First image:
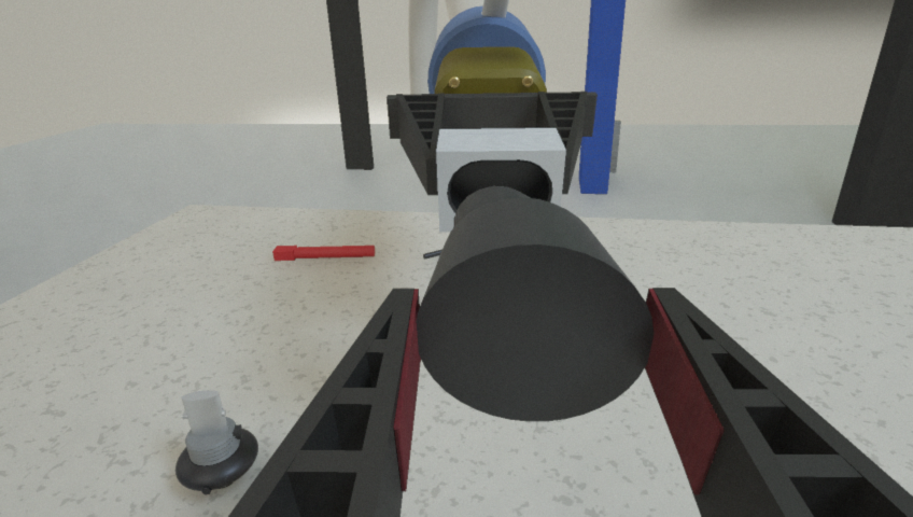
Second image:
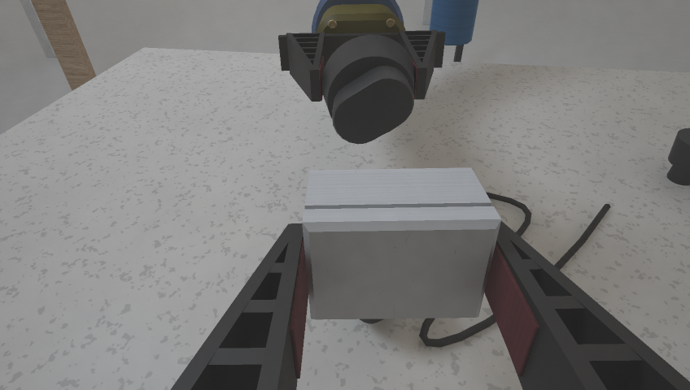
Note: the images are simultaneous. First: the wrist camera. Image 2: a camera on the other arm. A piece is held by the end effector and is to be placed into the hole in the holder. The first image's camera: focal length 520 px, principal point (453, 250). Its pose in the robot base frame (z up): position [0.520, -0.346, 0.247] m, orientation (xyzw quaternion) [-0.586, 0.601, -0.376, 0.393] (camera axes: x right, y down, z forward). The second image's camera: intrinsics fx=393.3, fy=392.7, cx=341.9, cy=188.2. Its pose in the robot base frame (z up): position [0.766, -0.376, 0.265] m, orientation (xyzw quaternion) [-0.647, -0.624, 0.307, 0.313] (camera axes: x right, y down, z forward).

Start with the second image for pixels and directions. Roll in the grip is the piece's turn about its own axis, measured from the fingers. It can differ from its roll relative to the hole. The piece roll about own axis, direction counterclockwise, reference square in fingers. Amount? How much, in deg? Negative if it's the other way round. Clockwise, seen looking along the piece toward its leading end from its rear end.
-31
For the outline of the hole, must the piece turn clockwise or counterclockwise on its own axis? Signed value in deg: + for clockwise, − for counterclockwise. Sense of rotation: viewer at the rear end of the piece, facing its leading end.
-31
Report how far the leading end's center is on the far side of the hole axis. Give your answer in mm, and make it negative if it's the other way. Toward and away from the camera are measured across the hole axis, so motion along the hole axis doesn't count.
-11.8
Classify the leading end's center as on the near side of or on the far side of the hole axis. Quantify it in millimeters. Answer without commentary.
Near side, 11.8 mm
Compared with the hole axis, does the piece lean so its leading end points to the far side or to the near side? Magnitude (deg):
0°
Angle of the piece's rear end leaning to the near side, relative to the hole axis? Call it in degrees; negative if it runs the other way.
0
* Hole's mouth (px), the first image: (499, 193)
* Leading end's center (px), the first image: (516, 233)
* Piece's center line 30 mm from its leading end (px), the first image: (528, 309)
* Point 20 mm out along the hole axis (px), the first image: (503, 221)
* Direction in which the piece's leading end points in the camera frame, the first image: [0.03, -0.51, 0.86]
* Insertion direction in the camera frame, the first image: [0.03, -0.51, 0.86]
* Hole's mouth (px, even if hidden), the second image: (388, 216)
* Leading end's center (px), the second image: (373, 112)
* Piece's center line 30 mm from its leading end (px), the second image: (368, 88)
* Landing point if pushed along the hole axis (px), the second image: (385, 179)
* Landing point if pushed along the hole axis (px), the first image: (504, 159)
